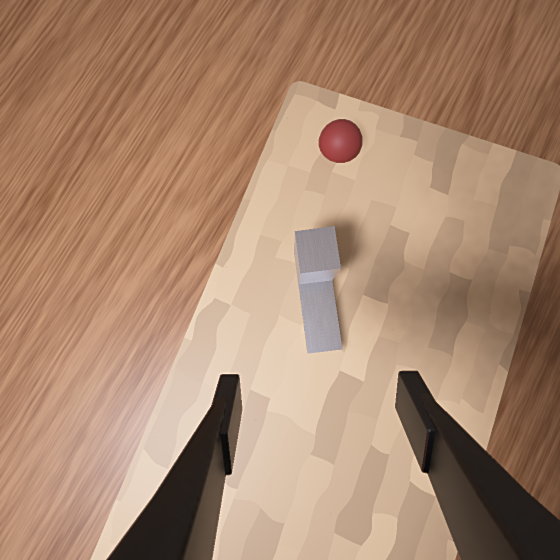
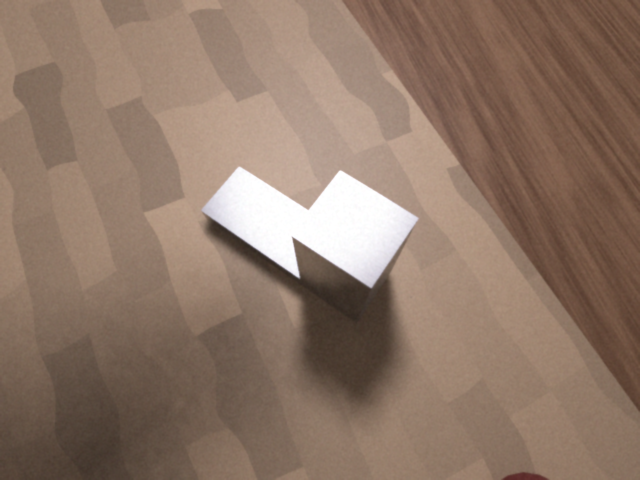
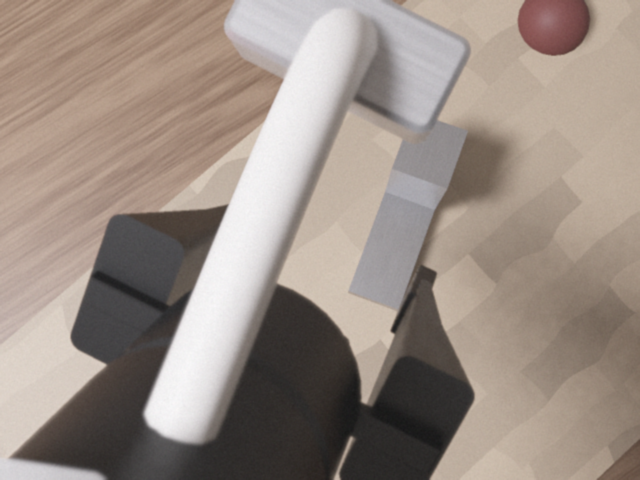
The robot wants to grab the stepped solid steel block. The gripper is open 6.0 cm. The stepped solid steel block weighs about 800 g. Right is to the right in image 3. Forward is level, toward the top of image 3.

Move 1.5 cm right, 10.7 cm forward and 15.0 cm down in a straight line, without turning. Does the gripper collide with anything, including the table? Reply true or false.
true
